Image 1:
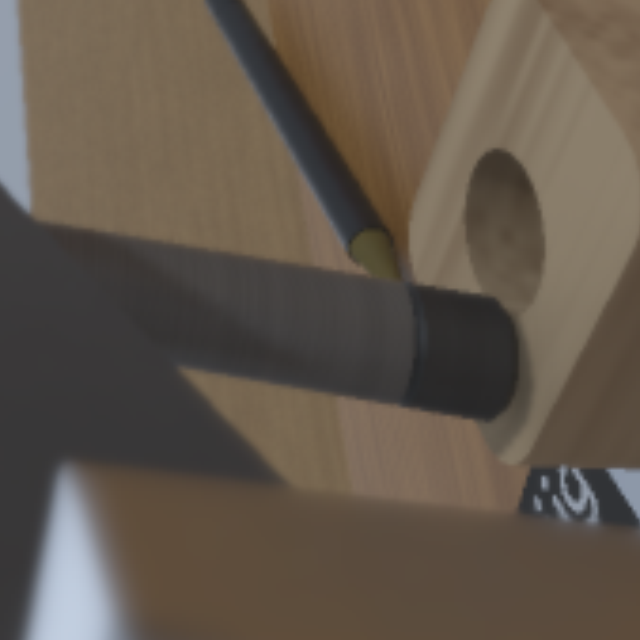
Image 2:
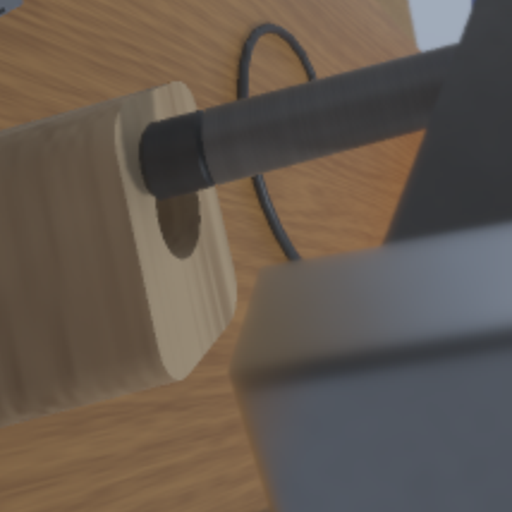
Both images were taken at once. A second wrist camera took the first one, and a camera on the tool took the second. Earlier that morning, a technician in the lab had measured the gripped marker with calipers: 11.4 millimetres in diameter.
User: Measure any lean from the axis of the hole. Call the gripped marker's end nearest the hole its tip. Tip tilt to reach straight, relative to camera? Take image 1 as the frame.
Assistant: 4.2° away from the camera.
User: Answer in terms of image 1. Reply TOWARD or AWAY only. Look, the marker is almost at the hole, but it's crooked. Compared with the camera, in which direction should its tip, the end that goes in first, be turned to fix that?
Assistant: AWAY
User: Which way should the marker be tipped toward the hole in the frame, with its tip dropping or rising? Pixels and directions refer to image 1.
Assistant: rising
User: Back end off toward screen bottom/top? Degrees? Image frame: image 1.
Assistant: Toward screen top, 7.6°
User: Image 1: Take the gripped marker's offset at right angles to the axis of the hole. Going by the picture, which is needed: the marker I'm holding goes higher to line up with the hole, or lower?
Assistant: higher
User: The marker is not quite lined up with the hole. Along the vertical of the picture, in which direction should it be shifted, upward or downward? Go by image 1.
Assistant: Upward
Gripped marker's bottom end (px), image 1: x=498, y=360
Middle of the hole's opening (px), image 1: x=502, y=231
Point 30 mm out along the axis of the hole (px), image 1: x=190, y=220
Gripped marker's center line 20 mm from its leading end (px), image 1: x=283, y=322
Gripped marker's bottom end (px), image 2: x=149, y=162
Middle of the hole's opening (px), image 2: x=178, y=206
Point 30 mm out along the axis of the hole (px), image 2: x=358, y=157
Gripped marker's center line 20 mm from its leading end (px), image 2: x=280, y=128
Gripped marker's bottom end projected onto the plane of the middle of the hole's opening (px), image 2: x=144, y=164
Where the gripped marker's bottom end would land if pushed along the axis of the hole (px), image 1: x=507, y=360
